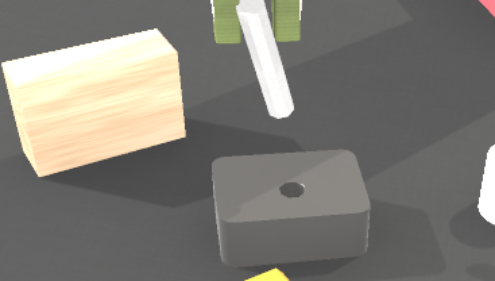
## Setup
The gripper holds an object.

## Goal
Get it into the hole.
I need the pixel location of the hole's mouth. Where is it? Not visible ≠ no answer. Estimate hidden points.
(292, 189)

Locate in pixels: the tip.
(281, 108)

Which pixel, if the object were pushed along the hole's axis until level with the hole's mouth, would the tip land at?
(282, 182)

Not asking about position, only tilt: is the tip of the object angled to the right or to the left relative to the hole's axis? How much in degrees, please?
11 degrees right

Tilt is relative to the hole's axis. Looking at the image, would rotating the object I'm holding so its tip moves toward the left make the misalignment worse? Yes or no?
No

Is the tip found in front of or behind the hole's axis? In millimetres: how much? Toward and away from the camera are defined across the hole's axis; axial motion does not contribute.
3.4 mm behind

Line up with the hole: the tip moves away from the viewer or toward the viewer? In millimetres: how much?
3.4 mm toward

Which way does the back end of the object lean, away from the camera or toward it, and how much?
Toward the camera, 14 degrees.

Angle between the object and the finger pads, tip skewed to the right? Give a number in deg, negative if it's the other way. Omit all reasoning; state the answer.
13

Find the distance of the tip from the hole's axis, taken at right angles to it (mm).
4.6
